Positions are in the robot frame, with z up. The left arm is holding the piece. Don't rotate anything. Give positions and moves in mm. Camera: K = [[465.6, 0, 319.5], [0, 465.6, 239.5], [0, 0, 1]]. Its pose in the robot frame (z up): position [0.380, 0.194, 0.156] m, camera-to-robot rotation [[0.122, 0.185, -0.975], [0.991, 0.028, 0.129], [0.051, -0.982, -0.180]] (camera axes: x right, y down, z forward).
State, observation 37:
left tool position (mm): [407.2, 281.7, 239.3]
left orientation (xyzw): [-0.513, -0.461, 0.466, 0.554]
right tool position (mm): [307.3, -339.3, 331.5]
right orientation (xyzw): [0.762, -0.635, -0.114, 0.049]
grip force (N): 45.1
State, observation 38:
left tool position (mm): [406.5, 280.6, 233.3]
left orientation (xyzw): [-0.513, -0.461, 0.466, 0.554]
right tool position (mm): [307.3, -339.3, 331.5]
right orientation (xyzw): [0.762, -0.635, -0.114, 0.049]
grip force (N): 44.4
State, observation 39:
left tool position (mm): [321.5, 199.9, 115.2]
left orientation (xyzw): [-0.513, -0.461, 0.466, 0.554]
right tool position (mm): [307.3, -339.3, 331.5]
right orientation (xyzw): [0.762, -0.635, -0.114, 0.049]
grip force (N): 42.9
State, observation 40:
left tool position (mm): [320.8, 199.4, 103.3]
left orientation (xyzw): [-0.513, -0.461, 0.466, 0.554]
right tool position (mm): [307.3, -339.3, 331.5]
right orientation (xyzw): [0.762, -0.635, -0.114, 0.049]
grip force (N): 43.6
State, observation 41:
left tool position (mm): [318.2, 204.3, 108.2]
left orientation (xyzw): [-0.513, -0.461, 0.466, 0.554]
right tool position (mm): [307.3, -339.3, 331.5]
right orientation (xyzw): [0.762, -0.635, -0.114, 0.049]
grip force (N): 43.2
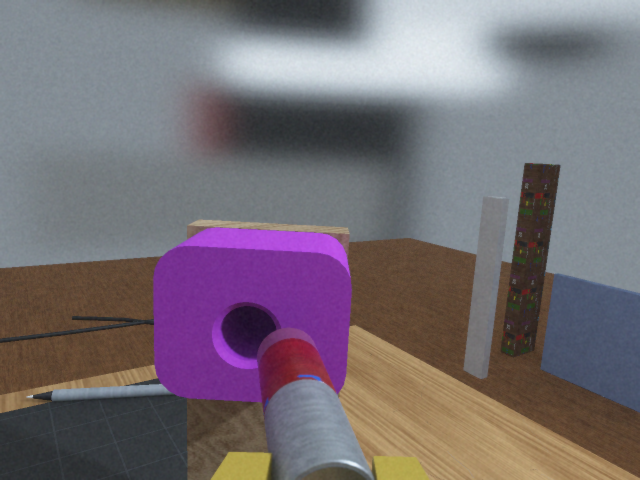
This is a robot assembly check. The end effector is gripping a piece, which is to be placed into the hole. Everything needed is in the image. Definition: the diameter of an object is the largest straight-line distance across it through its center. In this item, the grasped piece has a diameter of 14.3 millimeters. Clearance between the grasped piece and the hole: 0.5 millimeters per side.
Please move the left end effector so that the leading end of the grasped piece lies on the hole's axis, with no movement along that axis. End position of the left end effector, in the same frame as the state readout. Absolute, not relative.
[316.6, 192.9, 107.7]
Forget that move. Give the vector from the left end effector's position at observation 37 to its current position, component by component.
[-89.0, -77.4, -131.1]
